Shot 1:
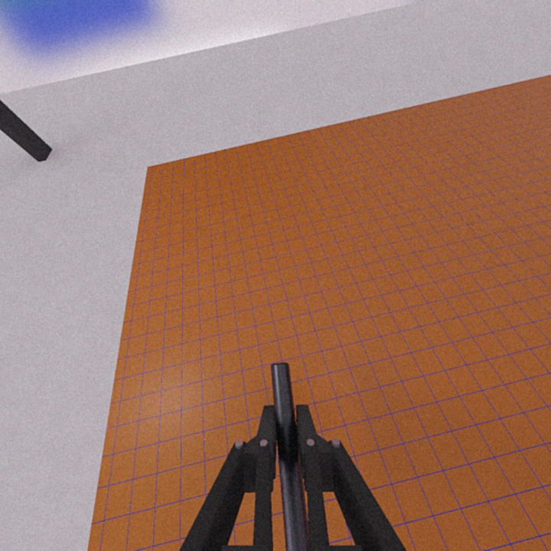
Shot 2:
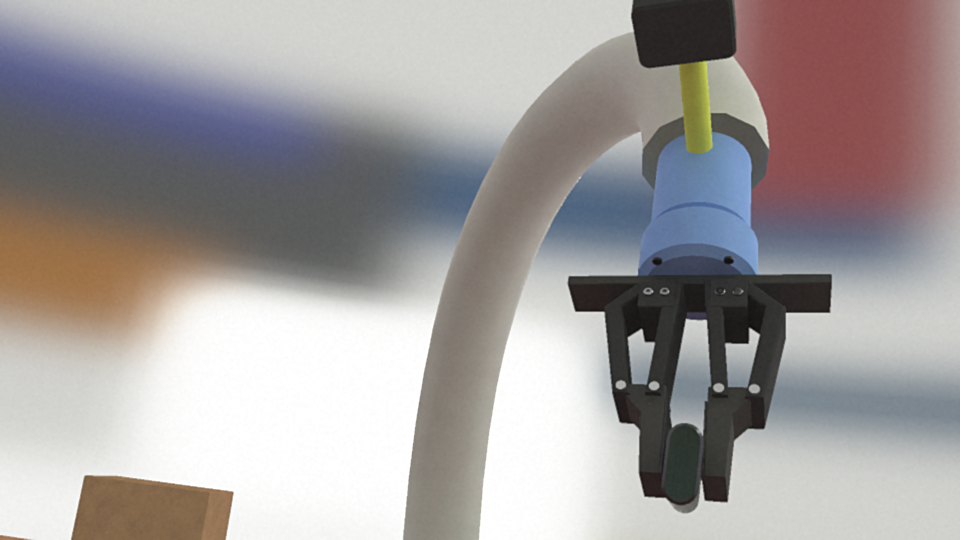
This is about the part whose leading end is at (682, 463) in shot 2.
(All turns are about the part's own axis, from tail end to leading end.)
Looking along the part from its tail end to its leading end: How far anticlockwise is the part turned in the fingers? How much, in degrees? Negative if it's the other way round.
5.4
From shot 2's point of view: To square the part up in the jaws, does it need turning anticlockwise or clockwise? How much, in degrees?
5.4° anticlockwise
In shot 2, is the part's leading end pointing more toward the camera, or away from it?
toward
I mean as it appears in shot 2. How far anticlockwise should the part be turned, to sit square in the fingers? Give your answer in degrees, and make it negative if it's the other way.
5.4
